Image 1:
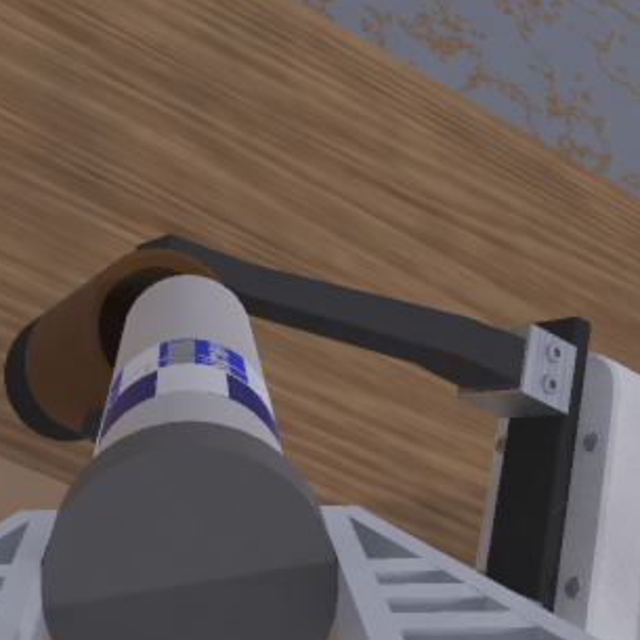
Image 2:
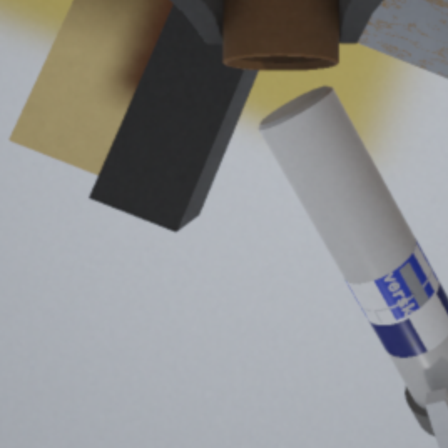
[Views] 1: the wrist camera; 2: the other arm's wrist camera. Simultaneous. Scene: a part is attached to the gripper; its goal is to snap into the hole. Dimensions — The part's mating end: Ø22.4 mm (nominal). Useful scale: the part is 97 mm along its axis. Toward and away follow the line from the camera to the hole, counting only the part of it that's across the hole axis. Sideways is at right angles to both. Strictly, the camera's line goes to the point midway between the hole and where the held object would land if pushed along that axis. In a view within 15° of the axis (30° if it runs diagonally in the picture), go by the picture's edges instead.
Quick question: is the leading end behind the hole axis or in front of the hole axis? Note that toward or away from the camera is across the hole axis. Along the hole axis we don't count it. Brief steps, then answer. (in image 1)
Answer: Image 1: leading end at (187, 336), hole at (164, 328)
Image 2: leading end at (293, 104), hole at (281, 64)
Let g be the gap along the axis, d the offset away from image 1's camera, and s the offset downward in image 1
s ≈ 3.2 mm
In image 1 it looks 3.0 mm out along the axis: 0.39 g + 0.92 d - 0.02 s = 3.0
In image 2 it looks 10.7 mm out along the axis: 0.99 g - 0.09 d - 0.1 s = 10.7
Solving: g = 11.0 mm, d = -1.3 mm
Answer: in front
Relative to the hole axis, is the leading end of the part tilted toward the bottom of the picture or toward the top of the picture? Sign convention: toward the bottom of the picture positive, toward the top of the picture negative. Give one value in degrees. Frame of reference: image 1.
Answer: -12
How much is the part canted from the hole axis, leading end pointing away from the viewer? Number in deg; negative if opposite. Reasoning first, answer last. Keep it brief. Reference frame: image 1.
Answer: Leading end at (187, 336)
50 mm back along its center line: (188, 425)
If it were straight, that would be at (322, 274)
The difference has a component of 160.8 px toward the viewer
At about 6.63 px/mm, that's 160.8 / 6.63 = 24.3 mm
Its rear end leans asin(24.3 / 50) = 29° that way, so its leading end points away from the viewer
Answer: 29
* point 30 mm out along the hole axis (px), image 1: (229, 295)
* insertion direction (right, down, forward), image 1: [-0.38, 0.26, 0.89]
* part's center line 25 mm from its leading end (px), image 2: (338, 185)
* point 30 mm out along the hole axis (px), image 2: (281, 177)
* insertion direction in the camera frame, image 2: [0.00, -1.00, 0.08]
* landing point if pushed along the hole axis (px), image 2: (293, 63)
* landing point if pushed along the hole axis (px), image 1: (165, 346)
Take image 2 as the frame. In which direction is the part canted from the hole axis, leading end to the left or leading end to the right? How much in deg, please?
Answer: left, 29°
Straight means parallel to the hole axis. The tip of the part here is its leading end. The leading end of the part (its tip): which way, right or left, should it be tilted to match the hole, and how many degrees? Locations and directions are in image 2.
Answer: Right, 29°
